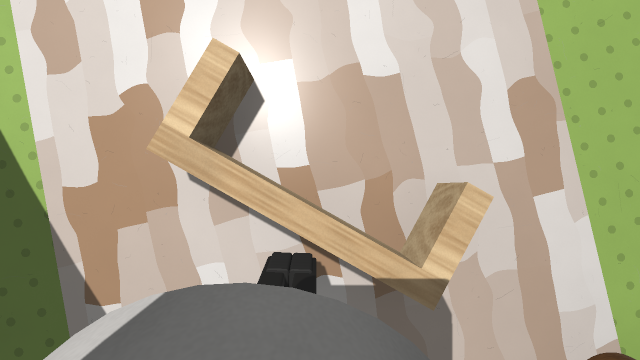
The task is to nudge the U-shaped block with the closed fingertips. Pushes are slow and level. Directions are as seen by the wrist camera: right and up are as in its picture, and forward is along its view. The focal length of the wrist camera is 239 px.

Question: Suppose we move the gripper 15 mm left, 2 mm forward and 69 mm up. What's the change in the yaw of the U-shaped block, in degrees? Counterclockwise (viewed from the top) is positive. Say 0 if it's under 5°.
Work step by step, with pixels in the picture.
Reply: The push goes from (292, 263) to (263, 131).
In the picture, it goes mostly up.
The center of mass is at (310, 194).
The push's line passes left of the center of mass.
Pushing up, left of the center of mass, turns it clockwise.
Answer: -17
